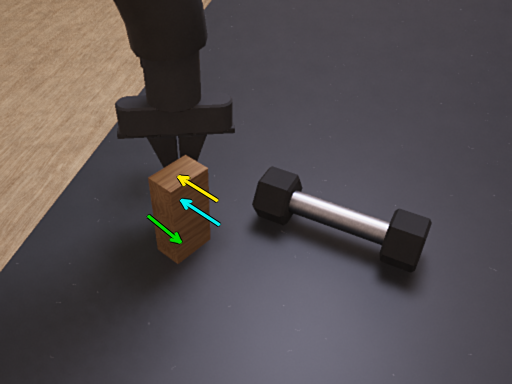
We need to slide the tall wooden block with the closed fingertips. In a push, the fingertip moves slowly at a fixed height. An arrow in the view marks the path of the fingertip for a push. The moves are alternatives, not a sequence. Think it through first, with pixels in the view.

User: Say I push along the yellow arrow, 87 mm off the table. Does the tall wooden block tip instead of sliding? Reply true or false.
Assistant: Center of mass: [181, 210]
Path: [216, 200] to [179, 177]
The push is 87 mm up, and the edge of the base is 15 mm past the center of mass.
Tipping takes table friction over about 0.2, and most tables have more.
Answer: true

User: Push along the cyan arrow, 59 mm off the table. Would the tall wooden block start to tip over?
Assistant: Center of mass: [181, 210]
Path: [218, 224] to [181, 200]
The push is 59 mm up, and the edge of the base is 15 mm past the center of mass.
Tipping takes table friction over about 0.3, and most tables have more.
Answer: Yes
